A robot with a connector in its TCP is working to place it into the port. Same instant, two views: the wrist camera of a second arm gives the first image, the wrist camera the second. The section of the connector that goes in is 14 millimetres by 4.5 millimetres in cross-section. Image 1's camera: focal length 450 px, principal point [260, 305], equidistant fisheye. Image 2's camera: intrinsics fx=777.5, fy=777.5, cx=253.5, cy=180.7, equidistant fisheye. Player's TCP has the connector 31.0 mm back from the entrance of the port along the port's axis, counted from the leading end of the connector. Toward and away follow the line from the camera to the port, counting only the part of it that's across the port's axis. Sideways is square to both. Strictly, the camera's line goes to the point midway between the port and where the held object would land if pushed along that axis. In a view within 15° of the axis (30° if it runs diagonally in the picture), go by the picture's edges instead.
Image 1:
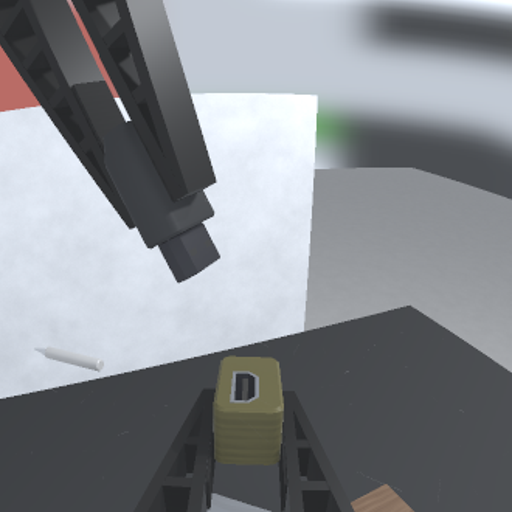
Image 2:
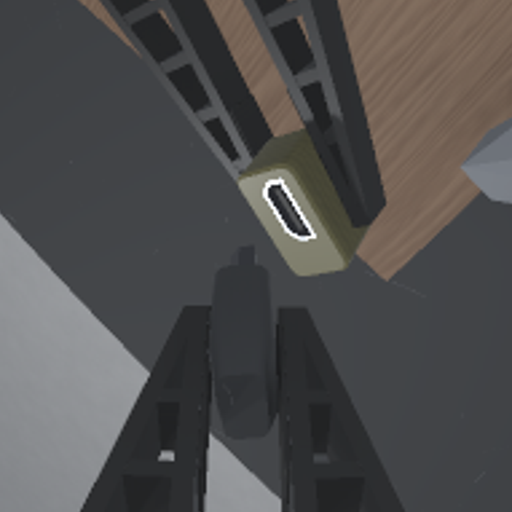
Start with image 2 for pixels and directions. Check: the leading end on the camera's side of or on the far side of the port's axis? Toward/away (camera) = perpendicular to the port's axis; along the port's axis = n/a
camera's side
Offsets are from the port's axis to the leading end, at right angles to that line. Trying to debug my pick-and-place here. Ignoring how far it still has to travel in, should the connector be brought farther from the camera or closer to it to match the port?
Farther
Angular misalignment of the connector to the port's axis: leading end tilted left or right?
left
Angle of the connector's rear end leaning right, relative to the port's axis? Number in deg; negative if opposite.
18.1
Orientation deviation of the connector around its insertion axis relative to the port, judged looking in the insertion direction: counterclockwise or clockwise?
clockwise
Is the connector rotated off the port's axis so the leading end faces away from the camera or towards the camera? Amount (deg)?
22.9° away
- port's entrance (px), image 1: [245, 386]
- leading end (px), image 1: [202, 268]
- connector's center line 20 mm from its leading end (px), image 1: [160, 186]
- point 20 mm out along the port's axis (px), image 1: [247, 310]
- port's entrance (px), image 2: [287, 211]
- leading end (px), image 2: [245, 278]
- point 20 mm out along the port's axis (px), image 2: [246, 268]
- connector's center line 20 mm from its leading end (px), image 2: [244, 345]
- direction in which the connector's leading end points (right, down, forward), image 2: [0.00, -0.44, 0.90]
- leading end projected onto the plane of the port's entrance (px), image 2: [311, 183]
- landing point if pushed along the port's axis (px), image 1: [203, 394]
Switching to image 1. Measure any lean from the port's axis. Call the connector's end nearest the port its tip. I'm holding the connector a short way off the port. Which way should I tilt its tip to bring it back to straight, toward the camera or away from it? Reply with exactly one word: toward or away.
away
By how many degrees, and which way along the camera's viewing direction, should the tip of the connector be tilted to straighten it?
6.3° away from the camera
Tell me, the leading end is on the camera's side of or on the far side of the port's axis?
camera's side
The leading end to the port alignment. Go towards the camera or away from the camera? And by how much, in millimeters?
5 mm away
